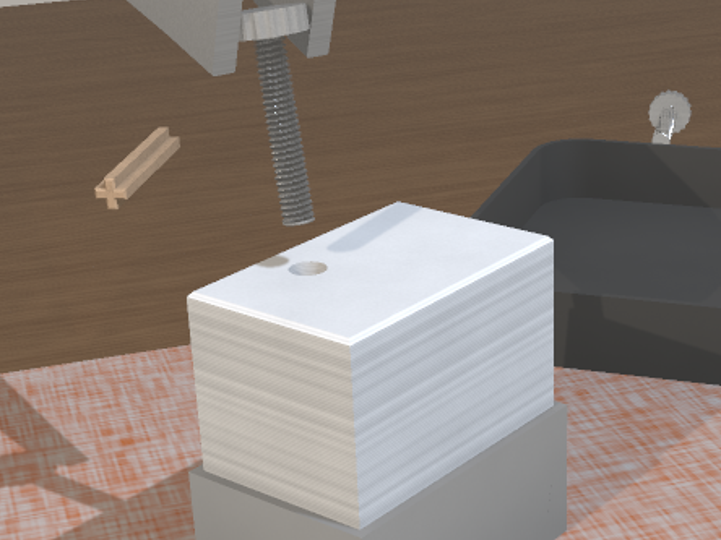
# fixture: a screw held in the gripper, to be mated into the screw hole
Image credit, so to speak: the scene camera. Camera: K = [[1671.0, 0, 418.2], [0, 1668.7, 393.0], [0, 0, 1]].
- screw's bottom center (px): [299, 222]
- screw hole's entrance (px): [308, 268]
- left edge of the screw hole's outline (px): [288, 269]
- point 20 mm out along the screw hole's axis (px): [302, 188]
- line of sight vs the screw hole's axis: 69 degrees
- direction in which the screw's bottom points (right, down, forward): [0.14, 0.95, 0.28]
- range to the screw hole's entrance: 40.1 cm
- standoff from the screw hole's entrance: 11.4 mm
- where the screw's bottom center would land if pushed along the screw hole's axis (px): [302, 267]
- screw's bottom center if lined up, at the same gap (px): [305, 223]
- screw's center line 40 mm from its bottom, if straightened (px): [287, 55]
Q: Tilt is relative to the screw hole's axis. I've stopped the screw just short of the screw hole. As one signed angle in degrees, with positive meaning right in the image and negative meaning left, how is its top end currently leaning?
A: -6°
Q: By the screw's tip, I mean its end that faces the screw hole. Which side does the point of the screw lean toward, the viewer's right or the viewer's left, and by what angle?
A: The viewer's right, 6°
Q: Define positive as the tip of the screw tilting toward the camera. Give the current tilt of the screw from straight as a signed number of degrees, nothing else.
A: 9
